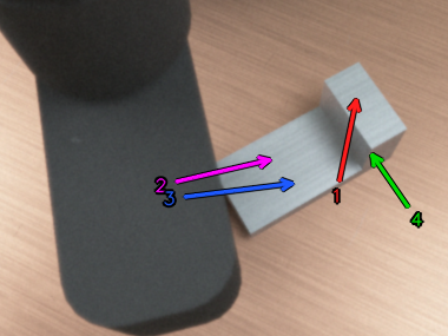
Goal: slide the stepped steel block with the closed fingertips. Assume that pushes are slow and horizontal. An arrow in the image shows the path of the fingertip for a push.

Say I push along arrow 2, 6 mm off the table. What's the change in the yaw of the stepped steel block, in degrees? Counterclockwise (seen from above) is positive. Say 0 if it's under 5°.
0
